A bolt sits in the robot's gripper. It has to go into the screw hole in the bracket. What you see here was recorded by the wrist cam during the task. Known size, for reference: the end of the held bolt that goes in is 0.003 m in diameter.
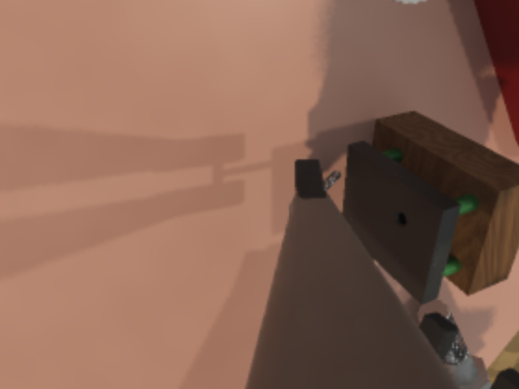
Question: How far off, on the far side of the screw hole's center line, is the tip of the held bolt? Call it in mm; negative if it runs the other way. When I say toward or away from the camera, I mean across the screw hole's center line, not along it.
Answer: 14.9
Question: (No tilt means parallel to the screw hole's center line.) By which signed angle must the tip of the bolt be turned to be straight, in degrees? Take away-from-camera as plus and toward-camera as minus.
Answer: -30°
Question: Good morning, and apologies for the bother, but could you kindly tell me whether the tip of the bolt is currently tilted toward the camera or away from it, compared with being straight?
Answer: Away
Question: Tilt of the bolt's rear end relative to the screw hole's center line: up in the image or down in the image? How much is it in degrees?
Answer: 18° down
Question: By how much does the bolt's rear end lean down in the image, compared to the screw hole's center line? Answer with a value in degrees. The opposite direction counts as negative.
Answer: 18
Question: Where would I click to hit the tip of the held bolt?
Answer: (337, 174)
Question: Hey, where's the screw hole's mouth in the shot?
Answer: (400, 219)
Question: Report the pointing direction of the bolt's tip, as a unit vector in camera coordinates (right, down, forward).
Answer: [0.48, -0.44, 0.76]
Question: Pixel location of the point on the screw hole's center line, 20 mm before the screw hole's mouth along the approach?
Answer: (344, 238)
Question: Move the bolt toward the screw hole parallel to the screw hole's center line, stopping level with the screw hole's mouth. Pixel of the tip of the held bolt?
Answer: (357, 168)
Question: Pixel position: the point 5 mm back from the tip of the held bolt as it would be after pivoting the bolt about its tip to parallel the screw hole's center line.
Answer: (323, 177)
